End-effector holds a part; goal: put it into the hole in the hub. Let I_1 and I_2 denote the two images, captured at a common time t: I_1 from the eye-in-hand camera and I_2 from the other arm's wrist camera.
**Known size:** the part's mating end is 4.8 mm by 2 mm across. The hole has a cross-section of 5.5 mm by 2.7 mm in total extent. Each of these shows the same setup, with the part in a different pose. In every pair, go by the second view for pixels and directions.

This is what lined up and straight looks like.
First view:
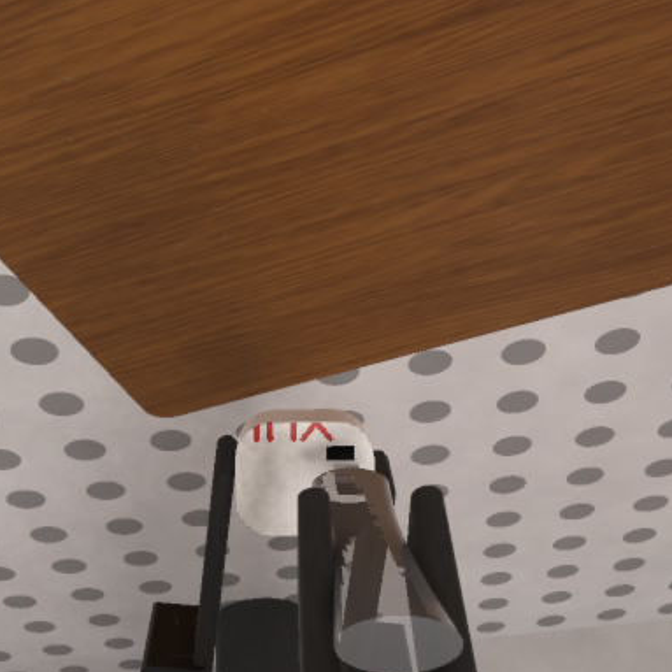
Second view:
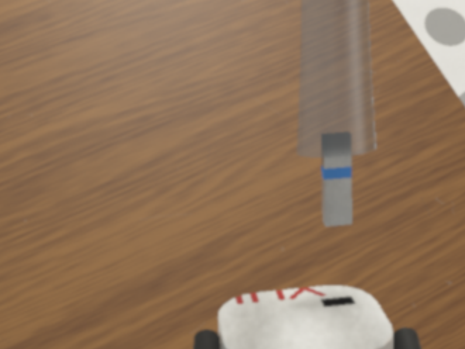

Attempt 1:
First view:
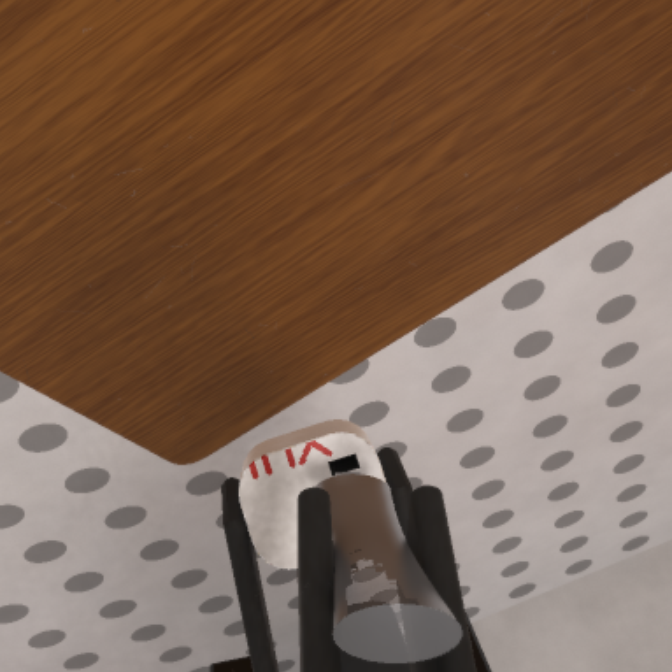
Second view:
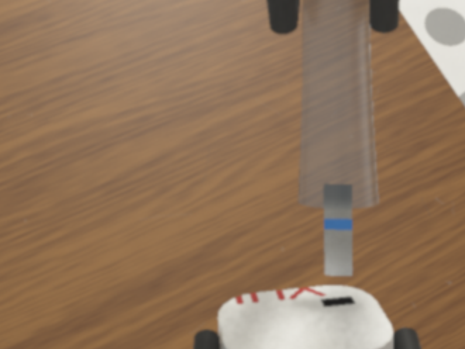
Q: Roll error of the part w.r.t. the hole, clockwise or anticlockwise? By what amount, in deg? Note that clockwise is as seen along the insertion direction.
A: Clockwise, 16.6°

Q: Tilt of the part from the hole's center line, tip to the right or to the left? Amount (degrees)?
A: Right, 0.1°

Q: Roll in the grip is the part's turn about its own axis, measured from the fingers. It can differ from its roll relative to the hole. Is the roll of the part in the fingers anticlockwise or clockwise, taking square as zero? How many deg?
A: 0.0°

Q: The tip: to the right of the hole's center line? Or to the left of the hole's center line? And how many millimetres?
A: 0 mm
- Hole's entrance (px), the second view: (337, 301)
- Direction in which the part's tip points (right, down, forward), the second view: [0.04, 0.97, 0.24]
